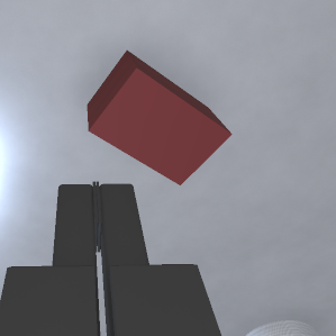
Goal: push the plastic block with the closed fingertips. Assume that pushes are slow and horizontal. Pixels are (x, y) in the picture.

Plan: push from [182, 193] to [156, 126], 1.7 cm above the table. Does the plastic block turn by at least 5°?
No
